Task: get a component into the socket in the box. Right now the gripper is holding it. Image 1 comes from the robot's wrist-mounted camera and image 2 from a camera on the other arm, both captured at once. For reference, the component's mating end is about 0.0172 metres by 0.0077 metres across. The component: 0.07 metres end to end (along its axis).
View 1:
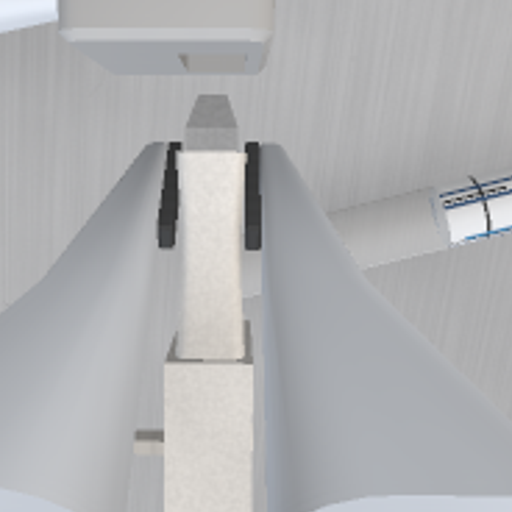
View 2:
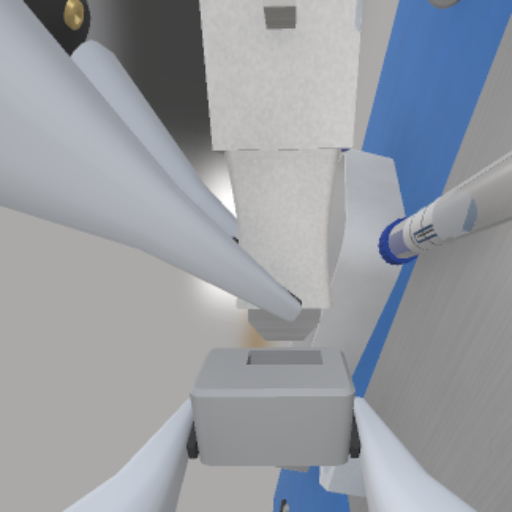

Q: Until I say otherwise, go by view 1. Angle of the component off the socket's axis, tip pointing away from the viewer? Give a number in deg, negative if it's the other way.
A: 0.0
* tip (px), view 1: (213, 97)
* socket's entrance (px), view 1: (214, 63)
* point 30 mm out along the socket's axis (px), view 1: (212, 253)
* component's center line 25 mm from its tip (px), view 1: (212, 255)
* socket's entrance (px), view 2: (284, 357)
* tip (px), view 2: (284, 338)
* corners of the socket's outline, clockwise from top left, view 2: (249, 350), (320, 350), (322, 364), (246, 364)
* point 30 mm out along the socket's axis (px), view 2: (283, 228)
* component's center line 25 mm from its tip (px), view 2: (283, 227)
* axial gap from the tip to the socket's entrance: 5.2 mm
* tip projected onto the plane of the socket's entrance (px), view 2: (284, 357)
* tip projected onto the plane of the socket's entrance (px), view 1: (214, 63)
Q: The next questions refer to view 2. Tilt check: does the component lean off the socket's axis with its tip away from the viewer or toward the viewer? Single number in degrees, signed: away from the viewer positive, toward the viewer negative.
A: 0.0
